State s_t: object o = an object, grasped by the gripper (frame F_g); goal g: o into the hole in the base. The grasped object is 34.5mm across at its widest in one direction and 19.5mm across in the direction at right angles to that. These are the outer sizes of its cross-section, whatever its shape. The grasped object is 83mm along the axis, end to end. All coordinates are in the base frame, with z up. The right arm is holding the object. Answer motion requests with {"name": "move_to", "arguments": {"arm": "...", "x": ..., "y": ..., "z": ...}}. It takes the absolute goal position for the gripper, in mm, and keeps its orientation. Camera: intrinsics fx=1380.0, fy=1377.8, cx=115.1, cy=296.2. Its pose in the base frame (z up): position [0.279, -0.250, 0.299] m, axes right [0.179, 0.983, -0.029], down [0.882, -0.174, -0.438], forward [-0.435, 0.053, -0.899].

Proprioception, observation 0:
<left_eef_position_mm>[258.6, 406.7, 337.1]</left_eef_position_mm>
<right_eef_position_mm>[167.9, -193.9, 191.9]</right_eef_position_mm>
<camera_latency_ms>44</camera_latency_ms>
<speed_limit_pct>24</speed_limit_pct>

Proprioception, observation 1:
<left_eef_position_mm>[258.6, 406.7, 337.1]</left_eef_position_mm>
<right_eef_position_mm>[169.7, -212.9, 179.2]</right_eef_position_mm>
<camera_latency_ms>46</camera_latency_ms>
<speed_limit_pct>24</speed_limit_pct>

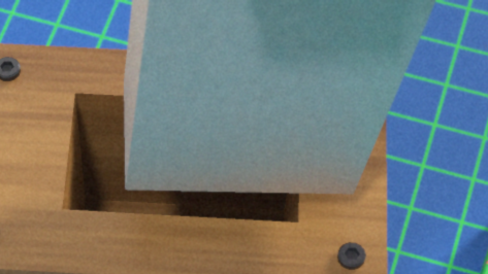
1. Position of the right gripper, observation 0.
[167.9, -193.9, 191.9]
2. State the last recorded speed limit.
24%
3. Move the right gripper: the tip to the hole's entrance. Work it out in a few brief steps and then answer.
Now at [169.7, -212.9, 179.2]
Move by [-3.7, -7.3, -8.0]
x: 169.7 - 3.7 = 166.0
y: -212.9 - 7.3 = -220.2
z: 179.2 - 8.0 = 171.2
So: {"name": "move_to", "arguments": {"arm": "right", "x": 166.0, "y": -220.2, "z": 171.2}}
